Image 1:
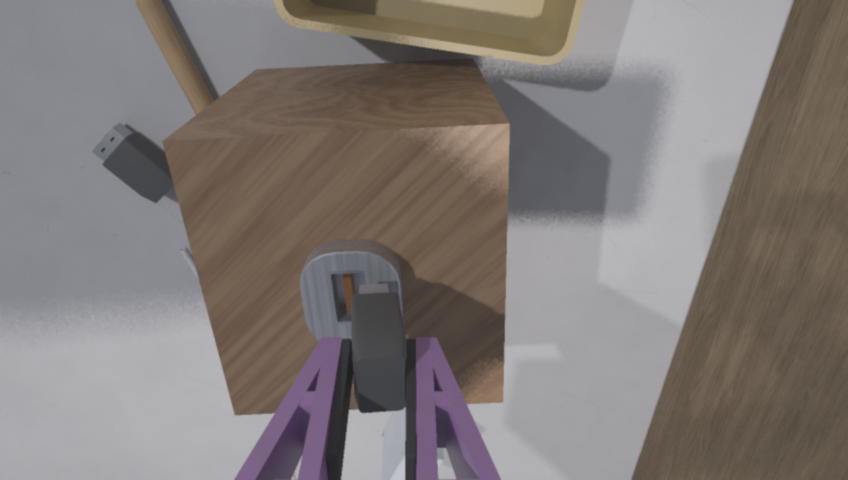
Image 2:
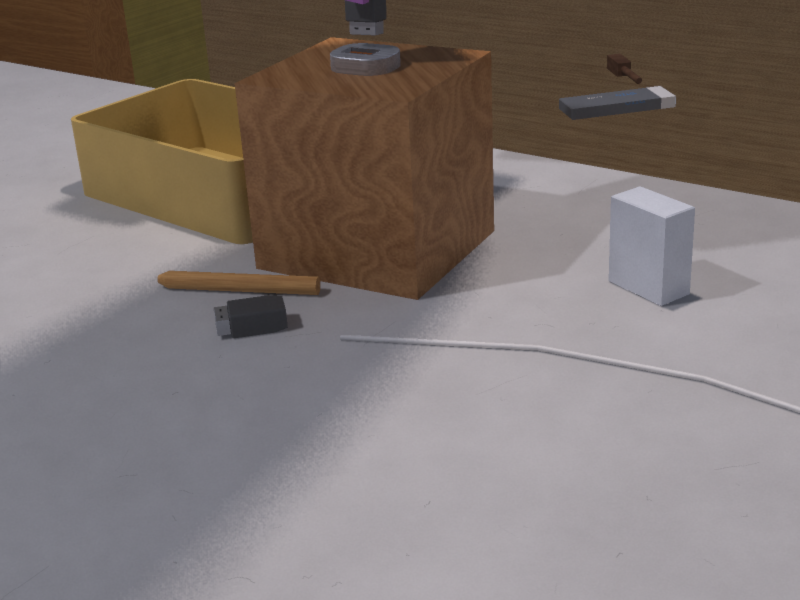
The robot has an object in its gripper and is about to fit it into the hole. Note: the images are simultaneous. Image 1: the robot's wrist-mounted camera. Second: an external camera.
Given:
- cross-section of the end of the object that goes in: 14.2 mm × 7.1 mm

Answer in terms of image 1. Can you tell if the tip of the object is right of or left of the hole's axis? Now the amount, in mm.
Right, 6.9 mm
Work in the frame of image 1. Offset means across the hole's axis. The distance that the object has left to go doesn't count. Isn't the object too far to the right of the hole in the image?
Yes
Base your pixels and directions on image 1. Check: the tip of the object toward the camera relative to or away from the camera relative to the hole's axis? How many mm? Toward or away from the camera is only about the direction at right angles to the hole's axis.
Toward, 2.0 mm
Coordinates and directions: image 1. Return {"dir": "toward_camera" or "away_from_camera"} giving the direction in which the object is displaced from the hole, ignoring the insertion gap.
{"dir": "toward_camera"}
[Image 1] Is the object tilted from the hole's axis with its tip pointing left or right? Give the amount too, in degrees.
Left, 5.8 deg
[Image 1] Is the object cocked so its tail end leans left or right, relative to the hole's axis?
Right
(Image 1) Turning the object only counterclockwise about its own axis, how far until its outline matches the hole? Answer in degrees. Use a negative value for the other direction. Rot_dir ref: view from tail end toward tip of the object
+3.7
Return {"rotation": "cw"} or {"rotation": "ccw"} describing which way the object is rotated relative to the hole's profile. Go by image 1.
{"rotation": "cw"}
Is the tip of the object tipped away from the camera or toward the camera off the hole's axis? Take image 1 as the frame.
Away
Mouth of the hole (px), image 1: (348, 297)
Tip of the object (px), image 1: (374, 308)
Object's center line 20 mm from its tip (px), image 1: (378, 355)
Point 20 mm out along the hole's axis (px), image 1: (340, 344)
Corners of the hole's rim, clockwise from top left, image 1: (330, 274), (360, 272), (365, 320), (337, 321)
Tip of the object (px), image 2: (366, 33)
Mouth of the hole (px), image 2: (360, 51)
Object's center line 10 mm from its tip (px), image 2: (365, 11)
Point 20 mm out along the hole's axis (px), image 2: (357, 7)
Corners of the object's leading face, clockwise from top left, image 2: (349, 34), (358, 32), (383, 33), (375, 35)
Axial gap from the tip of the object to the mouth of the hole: 6.2 mm
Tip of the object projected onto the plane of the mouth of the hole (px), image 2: (367, 47)
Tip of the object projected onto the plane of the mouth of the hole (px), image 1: (375, 295)
